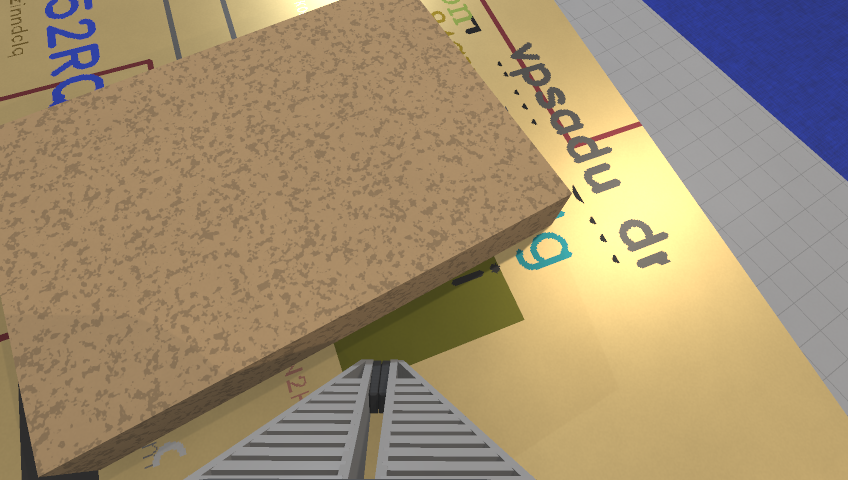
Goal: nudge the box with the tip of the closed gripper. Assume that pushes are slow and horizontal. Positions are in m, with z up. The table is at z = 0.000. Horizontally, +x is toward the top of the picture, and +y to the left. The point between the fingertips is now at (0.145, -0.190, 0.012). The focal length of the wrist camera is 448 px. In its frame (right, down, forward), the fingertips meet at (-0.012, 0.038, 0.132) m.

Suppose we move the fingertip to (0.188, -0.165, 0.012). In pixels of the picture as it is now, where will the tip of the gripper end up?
(313, 233)

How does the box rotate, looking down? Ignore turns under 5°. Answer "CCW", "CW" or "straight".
straight

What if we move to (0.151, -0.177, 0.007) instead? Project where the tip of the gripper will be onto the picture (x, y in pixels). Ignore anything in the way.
(342, 349)

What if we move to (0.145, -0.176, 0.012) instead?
(335, 369)

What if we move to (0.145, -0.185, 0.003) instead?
(369, 373)

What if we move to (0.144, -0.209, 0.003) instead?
(444, 374)
